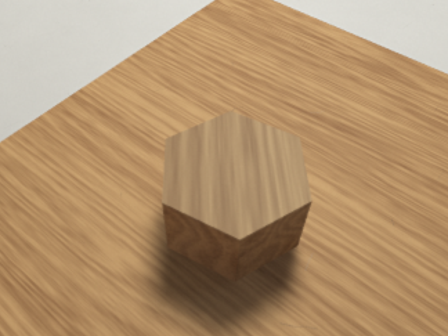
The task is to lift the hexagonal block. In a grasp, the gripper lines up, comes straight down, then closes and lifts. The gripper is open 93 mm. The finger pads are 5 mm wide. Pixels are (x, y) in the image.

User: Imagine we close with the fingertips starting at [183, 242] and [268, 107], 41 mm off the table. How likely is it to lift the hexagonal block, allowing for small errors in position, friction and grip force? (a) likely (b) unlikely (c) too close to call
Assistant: c
